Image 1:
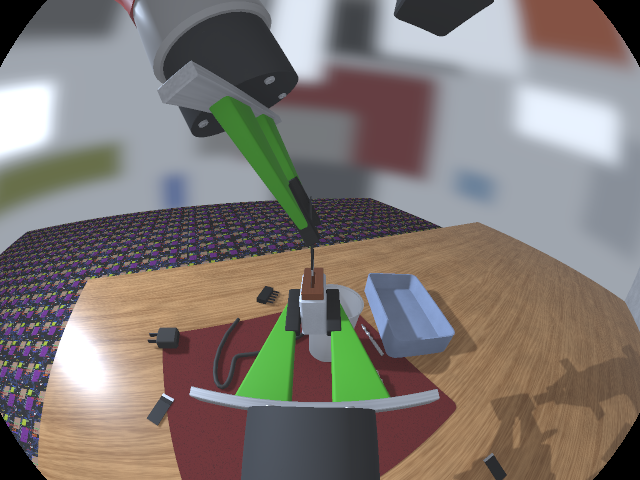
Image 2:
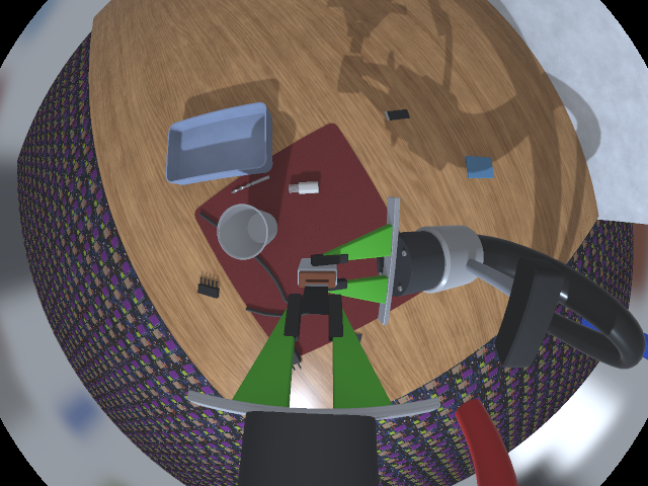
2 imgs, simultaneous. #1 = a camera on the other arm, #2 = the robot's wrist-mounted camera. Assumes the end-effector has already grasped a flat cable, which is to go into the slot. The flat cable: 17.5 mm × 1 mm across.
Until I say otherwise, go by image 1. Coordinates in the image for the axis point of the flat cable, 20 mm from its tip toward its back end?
x=311, y=237
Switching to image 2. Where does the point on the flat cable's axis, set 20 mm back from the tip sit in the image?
x=315, y=296
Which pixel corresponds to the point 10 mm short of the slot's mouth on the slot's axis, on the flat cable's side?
x=316, y=286
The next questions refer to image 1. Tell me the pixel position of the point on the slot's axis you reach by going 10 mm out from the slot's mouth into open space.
x=312, y=265
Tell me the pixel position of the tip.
x=312, y=268
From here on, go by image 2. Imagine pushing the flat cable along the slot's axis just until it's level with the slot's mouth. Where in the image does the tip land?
x=317, y=280
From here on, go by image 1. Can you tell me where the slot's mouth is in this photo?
x=313, y=279
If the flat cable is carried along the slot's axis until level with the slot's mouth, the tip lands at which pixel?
x=313, y=279
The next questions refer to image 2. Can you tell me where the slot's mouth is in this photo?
x=317, y=280
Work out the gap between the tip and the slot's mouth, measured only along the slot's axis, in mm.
8.0
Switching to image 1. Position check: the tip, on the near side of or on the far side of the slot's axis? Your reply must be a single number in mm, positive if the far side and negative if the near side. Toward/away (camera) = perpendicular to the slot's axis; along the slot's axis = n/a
0.0
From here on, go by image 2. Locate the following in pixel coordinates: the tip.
x=316, y=284
